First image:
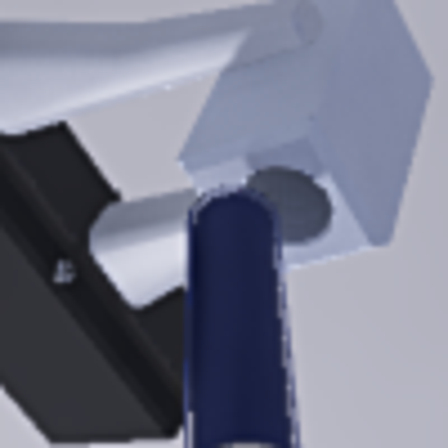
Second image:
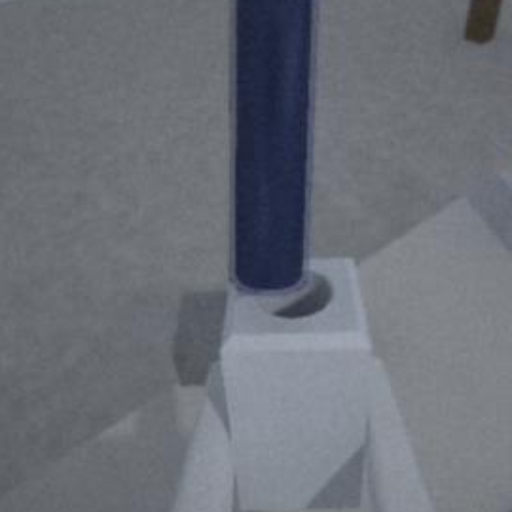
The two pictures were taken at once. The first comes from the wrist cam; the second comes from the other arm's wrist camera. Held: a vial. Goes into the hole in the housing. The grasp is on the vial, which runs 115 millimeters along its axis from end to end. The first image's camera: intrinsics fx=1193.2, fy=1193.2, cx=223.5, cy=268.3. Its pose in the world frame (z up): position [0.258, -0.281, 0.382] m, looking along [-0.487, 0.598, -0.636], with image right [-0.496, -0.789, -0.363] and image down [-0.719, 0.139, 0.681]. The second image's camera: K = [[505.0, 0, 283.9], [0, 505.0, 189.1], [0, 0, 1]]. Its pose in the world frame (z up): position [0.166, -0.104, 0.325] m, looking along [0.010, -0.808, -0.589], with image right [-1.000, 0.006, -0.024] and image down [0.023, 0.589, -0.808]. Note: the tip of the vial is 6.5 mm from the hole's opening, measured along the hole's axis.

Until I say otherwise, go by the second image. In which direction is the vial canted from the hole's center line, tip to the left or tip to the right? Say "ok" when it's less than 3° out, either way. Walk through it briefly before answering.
Tip at (268, 282)
30 mm back along its center line: (272, 119)
If it were straight, that would be at (259, 132)
The difference has a component of 11.9 px to the right
At about 6.06 px/mm, that's 11.9 / 6.06 = 2.0 mm
Its rear end leans asin(2.0 / 30) = 4° that way, so its tip points to the left
So: left
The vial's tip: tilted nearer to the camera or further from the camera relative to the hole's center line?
nearer
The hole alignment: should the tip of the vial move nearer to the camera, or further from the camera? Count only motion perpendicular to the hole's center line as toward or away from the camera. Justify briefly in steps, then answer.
The second image: tip at (268, 282), hole at (293, 289)
The first image: tip at (233, 220), hole at (285, 207)
Let g be the gap along the axis, d the offset away from the second image's camera, and s the offset to the right in the second image
s ≈ -4.7 mm
In the second image it looks 1.4 mm out along the axis: 0.76 g + 0.64 d + 0.02 s = 1.4
In the first image it looks 4.8 mm out along the axis: 0.66 g - 0.54 d + 0.52 s = 4.8
Solving: g = 6.5 mm, d = -5.4 mm
So: further
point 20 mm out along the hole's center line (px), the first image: (255, 289)
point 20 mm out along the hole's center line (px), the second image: (290, 203)
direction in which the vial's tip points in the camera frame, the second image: [-0.03, 0.98, 0.21]
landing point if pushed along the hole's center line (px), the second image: (270, 308)
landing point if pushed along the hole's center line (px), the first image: (243, 195)
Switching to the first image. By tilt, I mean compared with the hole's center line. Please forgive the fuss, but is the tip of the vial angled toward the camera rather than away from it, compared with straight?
No
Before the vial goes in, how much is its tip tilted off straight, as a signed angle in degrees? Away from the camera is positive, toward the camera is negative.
+10°
